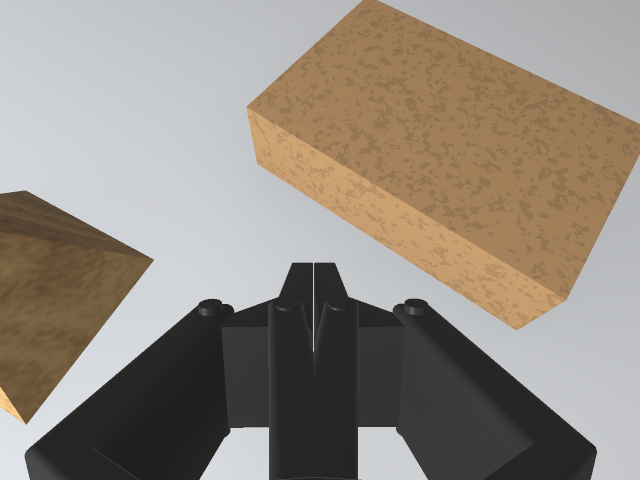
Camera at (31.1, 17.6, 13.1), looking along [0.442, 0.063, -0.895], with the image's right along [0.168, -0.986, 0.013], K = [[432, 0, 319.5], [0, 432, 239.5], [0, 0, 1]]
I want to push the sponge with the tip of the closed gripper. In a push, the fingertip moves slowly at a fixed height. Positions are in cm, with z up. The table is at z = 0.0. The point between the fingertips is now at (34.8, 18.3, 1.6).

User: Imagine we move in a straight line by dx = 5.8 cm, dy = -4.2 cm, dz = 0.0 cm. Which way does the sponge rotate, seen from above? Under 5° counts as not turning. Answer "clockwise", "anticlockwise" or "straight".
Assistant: anticlockwise
